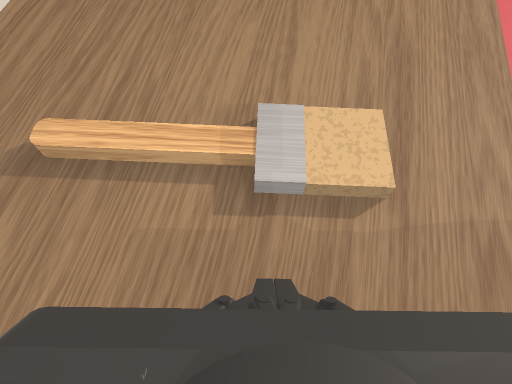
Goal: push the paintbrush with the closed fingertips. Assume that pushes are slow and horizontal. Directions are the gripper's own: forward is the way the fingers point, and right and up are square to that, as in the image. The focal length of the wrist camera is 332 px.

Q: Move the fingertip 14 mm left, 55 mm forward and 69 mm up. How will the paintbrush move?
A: It slides along with almost no turn.

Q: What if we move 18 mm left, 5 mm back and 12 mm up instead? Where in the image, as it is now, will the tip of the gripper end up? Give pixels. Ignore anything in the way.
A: [232, 267]

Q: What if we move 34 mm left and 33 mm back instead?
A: [181, 332]
